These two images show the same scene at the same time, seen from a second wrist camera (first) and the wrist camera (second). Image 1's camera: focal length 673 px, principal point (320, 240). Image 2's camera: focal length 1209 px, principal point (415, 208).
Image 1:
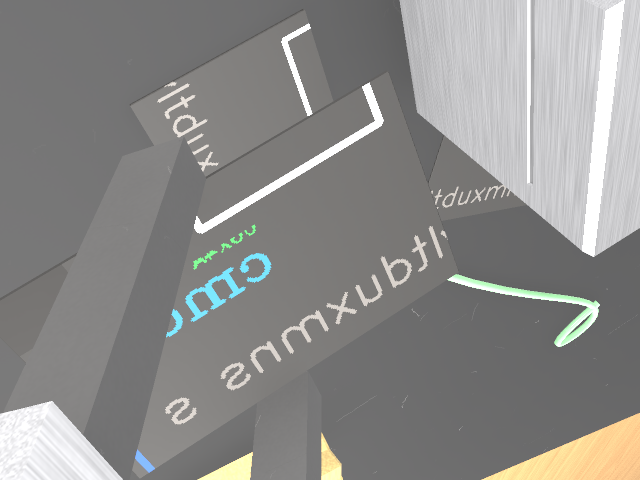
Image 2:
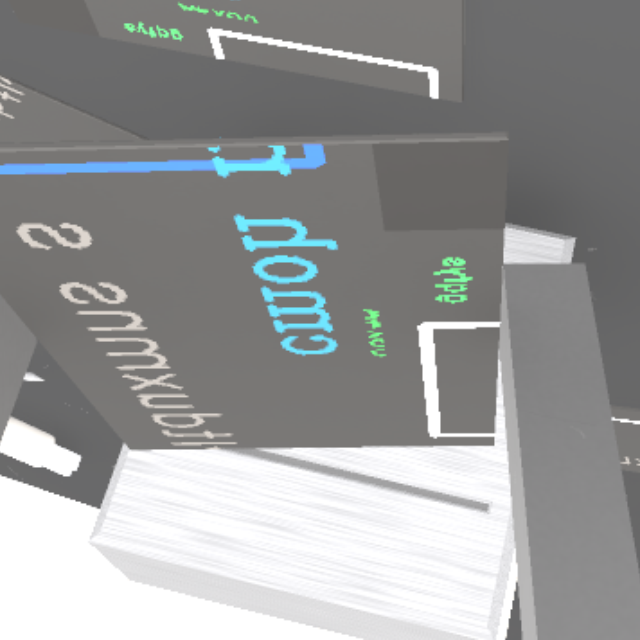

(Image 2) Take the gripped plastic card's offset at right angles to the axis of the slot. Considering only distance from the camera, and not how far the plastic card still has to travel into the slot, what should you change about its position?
Move it farther from the camera
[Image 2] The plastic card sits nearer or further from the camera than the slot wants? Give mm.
Nearer, 4.5 mm.
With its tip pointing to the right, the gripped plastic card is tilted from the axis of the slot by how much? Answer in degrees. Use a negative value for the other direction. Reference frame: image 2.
2
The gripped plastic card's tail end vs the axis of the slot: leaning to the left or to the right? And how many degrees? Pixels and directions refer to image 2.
Left, 2 degrees
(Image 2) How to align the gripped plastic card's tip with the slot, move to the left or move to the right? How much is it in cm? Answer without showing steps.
Right, 0.26 cm
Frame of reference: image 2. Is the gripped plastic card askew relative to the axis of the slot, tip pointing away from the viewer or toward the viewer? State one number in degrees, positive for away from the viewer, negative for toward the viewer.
-1
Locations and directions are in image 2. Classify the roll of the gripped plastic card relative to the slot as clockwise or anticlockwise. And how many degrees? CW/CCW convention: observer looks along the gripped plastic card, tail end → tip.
Anticlockwise, 13 degrees
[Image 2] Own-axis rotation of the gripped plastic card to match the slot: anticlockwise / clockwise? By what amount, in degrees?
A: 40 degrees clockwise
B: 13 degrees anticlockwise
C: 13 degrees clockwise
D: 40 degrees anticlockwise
C
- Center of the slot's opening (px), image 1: (530, 100)
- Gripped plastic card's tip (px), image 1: (427, 181)
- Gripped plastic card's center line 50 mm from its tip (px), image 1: (224, 307)
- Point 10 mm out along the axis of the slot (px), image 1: (494, 121)
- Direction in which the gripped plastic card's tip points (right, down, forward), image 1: [0.84, -0.52, 0.13]
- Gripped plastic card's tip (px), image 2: (311, 445)
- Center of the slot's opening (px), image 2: (334, 470)
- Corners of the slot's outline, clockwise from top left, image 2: (191, 433), (483, 502), (481, 509), (189, 440)
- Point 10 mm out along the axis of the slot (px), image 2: (331, 454)
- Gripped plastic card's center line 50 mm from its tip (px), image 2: (258, 310)
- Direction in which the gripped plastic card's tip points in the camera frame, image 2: [0.04, 0.47, 0.88]
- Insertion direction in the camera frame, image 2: [0.00, 0.47, 0.88]
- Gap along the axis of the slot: 3.17 cm
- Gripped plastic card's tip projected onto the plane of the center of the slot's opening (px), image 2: (325, 499)
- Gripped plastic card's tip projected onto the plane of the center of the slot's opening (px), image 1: (546, 112)
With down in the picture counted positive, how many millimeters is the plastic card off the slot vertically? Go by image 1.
4.0 mm
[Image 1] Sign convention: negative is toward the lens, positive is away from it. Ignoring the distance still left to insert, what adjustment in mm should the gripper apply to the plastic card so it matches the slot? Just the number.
3.3
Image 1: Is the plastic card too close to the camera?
Yes.
